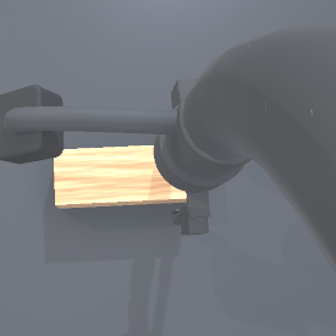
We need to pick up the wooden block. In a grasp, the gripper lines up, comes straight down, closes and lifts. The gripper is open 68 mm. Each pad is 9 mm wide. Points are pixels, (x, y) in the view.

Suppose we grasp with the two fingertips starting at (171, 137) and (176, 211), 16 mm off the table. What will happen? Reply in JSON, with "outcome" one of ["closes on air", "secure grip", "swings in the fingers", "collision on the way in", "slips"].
{"outcome": "secure grip"}
